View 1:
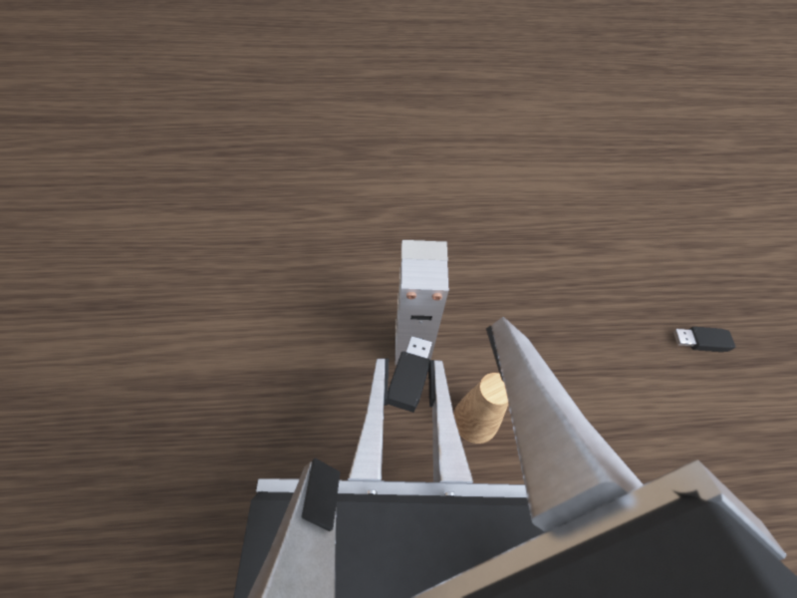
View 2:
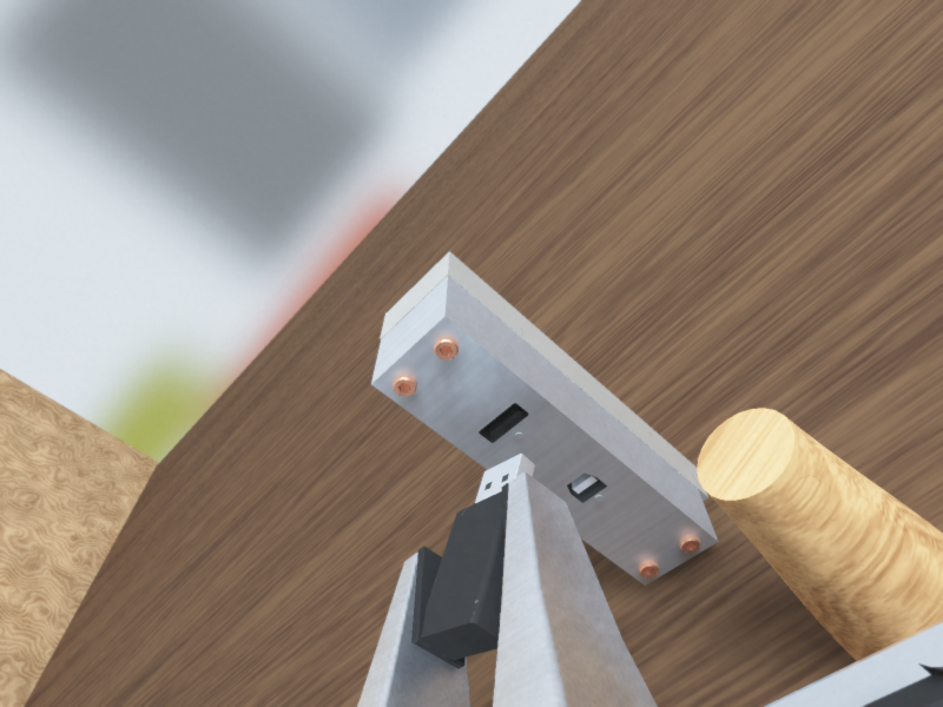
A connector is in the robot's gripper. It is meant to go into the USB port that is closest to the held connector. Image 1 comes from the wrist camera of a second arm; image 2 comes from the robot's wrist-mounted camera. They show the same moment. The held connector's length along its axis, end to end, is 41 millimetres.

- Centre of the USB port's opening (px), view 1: [421, 317]
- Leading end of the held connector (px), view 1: [421, 341]
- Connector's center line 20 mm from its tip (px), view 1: [411, 371]
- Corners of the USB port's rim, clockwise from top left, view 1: [411, 315], [432, 316], [431, 320], [410, 319]
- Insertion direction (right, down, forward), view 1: [0.02, -0.84, 0.54]
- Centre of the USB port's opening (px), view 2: [503, 423]
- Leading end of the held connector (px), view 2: [509, 467]
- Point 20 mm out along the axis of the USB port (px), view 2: [506, 481]
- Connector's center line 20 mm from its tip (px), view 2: [488, 544]
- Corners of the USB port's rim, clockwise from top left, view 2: [477, 432], [515, 402], [530, 414], [492, 443]
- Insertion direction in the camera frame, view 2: [0.00, -0.54, 0.84]
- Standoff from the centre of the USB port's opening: 14.7 mm
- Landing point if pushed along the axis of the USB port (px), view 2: [506, 426]
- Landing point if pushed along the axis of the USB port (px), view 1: [421, 318]

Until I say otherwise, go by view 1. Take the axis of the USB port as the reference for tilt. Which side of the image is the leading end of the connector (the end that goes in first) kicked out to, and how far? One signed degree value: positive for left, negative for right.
-16°

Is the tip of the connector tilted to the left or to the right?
The tip is tilted to the right.

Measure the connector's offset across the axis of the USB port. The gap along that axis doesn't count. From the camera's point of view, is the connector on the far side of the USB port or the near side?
The far side

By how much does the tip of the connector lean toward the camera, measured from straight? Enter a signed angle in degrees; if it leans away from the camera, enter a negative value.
-6°

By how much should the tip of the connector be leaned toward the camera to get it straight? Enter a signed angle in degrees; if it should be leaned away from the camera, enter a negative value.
6°

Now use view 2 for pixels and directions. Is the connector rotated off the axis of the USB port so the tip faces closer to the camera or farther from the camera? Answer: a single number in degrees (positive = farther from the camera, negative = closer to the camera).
-8
